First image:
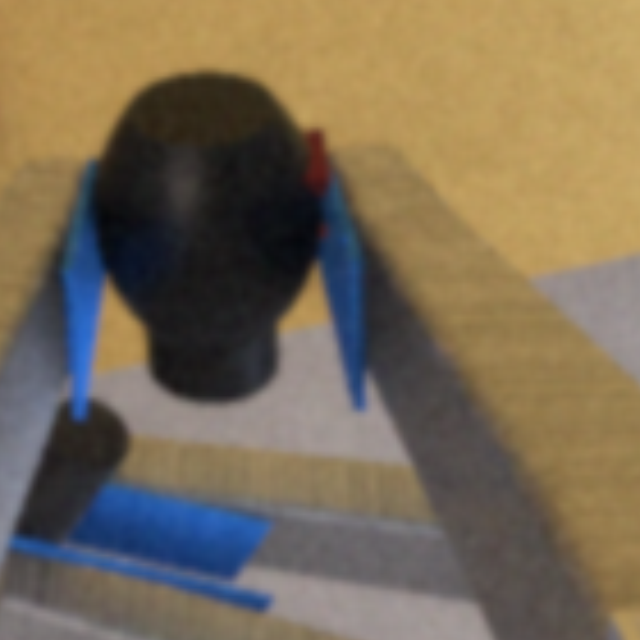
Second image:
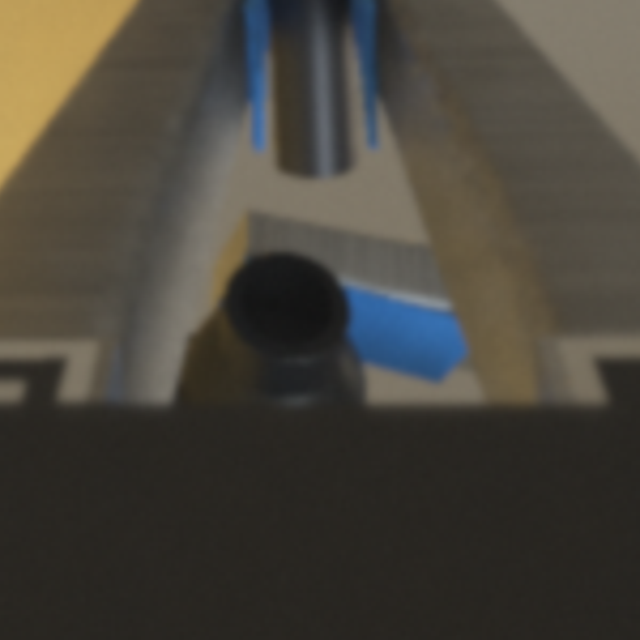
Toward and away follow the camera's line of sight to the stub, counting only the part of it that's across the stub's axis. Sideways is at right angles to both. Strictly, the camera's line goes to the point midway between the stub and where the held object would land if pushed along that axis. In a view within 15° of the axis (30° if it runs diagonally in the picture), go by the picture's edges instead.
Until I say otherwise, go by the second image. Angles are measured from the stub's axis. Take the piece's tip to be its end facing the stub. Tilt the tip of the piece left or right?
Left
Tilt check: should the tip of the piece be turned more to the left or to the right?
left
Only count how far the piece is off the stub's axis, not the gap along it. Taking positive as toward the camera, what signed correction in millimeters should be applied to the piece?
-9.9 mm
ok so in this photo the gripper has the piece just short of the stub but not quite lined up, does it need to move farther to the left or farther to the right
farther to the right
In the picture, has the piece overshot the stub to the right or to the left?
It has overshot to the left.
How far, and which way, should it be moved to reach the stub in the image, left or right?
4.6 mm right
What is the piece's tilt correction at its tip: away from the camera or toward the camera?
The tip needs 28.1° away from the camera.
